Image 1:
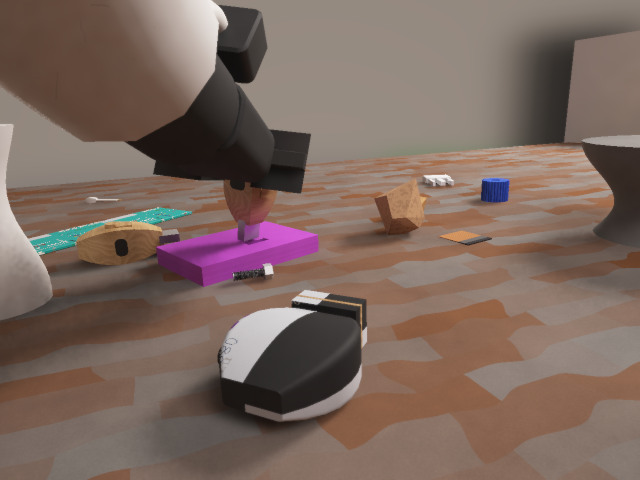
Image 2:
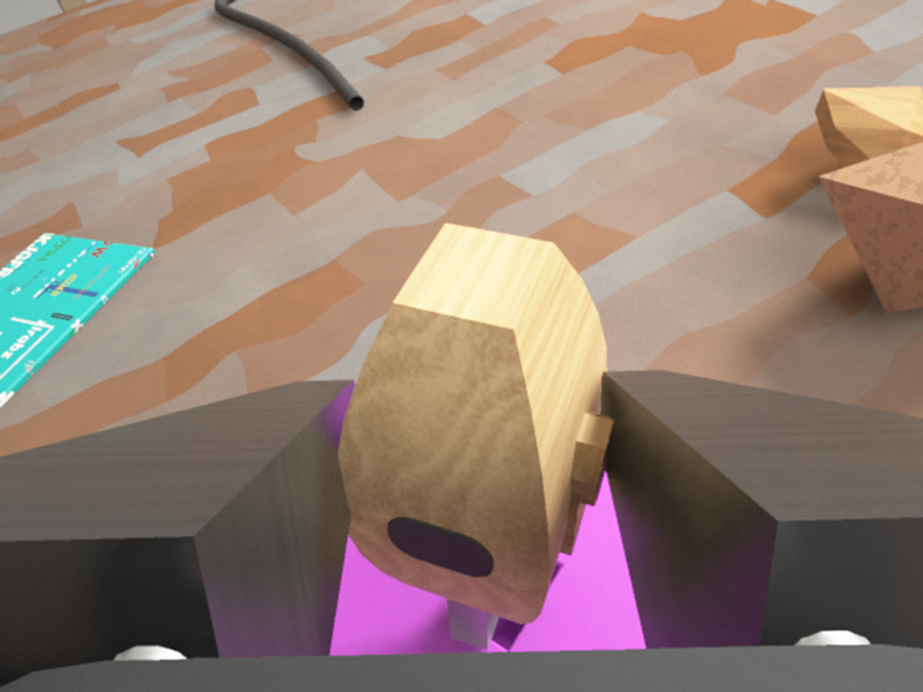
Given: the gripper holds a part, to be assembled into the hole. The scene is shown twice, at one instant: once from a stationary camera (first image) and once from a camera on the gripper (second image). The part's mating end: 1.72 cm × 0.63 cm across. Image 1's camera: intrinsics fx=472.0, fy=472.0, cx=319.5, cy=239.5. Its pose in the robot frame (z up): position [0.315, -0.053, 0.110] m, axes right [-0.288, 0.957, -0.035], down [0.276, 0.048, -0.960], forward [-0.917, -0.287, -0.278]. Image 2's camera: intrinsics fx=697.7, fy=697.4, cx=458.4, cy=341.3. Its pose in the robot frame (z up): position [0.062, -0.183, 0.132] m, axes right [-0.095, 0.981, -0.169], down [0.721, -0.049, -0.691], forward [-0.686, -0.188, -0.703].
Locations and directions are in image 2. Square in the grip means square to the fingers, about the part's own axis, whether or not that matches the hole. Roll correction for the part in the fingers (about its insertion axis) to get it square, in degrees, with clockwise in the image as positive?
-20.8°

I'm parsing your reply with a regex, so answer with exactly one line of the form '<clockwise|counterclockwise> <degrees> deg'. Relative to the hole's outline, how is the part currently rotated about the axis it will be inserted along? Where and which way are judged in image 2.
counterclockwise 15.6 deg

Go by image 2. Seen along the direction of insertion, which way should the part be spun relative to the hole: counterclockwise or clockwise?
It should be spun clockwise.

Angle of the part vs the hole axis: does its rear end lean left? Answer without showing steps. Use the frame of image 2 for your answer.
no

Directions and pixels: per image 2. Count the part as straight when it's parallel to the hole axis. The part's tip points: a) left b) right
a
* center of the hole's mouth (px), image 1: x=256, y=241
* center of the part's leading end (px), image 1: x=248, y=238
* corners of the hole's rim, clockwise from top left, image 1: x=243, y=242, x=263, y=237, x=268, y=239, x=248, y=244
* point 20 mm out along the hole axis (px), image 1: x=254, y=214
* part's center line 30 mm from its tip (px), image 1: x=250, y=198
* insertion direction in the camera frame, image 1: [0.04, 0.96, 0.28]
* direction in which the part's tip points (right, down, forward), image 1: [-0.10, 0.96, 0.28]
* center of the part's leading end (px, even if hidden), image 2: x=486, y=599
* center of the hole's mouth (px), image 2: x=519, y=596
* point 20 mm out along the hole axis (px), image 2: x=505, y=540
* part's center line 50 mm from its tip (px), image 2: x=480, y=411
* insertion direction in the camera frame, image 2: [0.17, 0.69, 0.70]
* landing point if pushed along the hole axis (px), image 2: x=488, y=604
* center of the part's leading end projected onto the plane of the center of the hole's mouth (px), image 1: x=248, y=241

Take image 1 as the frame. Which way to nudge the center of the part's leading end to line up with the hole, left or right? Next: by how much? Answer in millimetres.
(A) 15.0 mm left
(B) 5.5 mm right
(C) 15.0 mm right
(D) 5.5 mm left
B

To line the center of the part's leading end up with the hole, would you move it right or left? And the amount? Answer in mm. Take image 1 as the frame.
right, 5.5 mm
